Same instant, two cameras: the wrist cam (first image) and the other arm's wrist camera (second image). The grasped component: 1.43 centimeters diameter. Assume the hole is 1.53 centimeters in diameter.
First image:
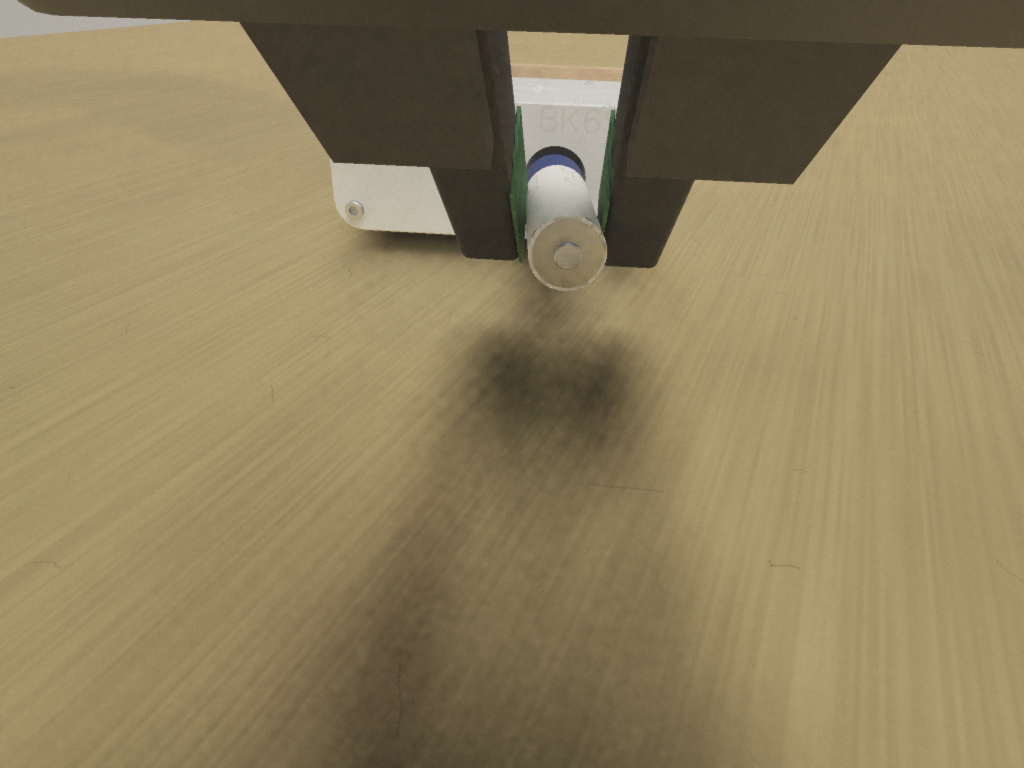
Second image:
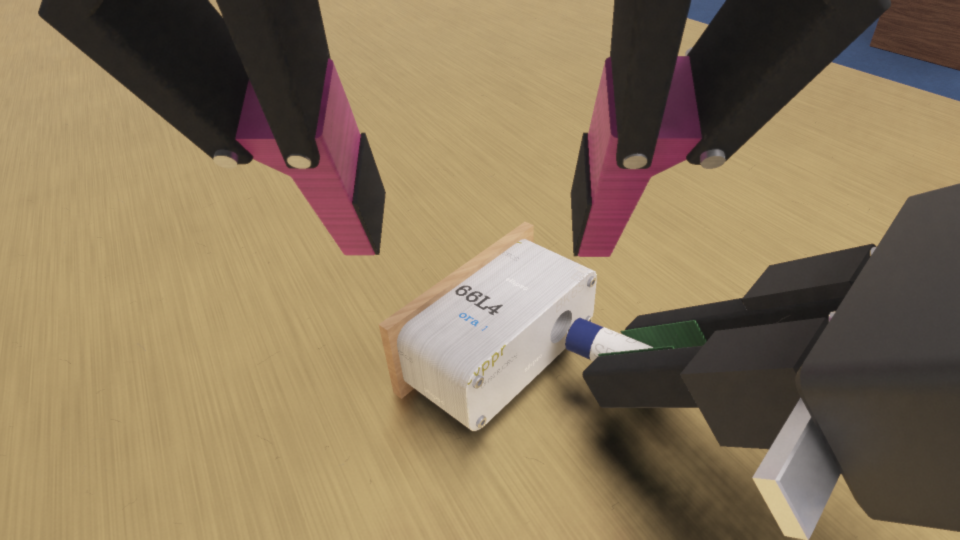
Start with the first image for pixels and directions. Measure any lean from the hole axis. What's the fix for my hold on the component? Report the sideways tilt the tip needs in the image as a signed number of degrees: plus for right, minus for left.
5°
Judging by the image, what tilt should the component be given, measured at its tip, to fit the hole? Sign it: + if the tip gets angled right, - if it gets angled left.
5°
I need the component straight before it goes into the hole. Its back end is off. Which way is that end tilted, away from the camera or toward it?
Toward the camera.
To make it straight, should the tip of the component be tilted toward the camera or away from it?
The tip should be tilted 2° toward the camera.
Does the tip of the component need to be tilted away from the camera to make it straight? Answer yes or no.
no
